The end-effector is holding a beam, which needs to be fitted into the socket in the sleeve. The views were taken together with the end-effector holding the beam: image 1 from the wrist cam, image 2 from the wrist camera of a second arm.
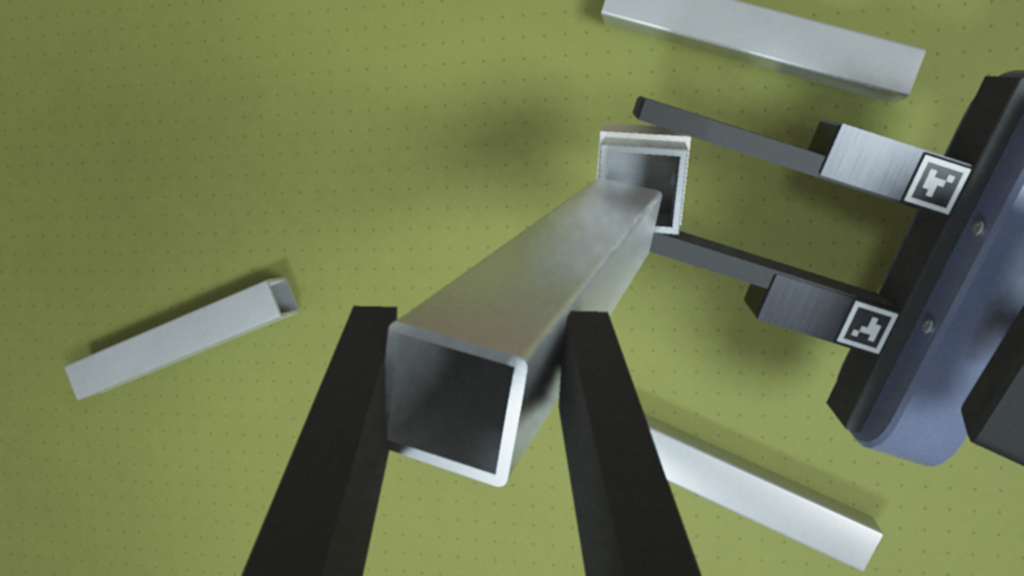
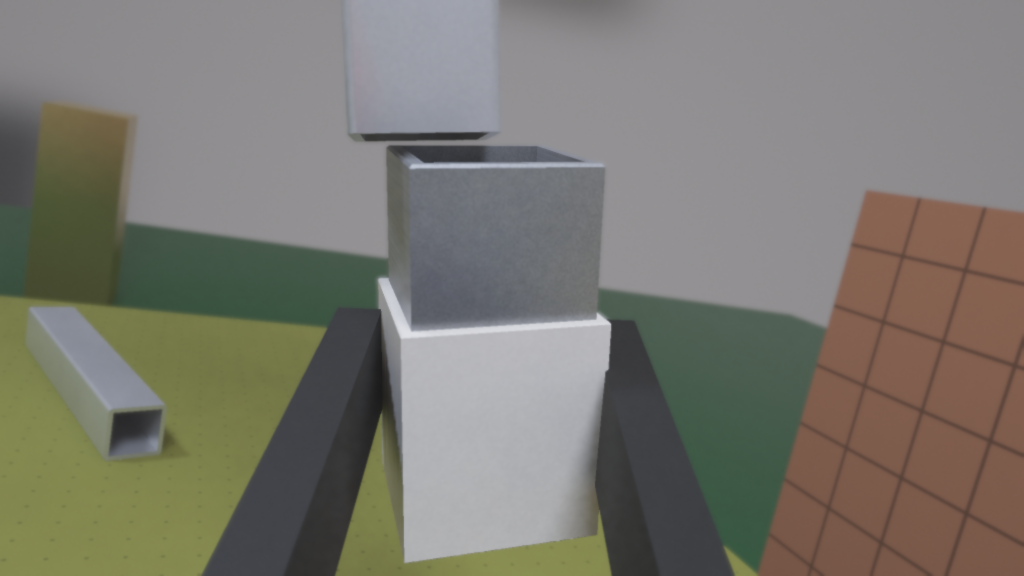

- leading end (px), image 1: (621, 217)
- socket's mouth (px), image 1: (640, 189)
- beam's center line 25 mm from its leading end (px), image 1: (604, 235)
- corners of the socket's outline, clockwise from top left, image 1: (607, 151), (680, 156), (672, 227), (601, 222)
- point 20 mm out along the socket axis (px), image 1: (639, 202)
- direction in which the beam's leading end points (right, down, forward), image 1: [0.31, -0.28, 0.91]
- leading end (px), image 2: (423, 137)
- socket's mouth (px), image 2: (487, 153)
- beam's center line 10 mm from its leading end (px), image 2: (420, 63)
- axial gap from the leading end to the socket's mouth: 2 mm
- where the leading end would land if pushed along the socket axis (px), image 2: (423, 150)
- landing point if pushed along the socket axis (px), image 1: (622, 215)

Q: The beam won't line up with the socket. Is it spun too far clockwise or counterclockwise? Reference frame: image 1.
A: It's spun 6.8° too far clockwise.

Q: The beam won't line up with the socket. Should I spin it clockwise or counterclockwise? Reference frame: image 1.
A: Spin it 6.8° counterclockwise.

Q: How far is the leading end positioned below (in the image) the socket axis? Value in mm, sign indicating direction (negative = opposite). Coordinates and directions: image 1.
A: +8

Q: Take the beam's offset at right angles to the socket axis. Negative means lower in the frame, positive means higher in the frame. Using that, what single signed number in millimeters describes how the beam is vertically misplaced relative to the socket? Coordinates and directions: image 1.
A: -8 mm

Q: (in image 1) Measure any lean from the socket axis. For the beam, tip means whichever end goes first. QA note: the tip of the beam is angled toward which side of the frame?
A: Right

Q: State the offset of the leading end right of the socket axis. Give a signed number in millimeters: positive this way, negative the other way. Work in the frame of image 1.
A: -5

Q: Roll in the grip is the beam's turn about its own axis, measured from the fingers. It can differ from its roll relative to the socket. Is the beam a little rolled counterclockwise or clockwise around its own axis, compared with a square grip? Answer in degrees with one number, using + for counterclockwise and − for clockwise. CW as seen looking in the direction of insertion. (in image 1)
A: -7.2

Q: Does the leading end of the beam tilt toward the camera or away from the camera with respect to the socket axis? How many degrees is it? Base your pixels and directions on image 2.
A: toward, 8.2°
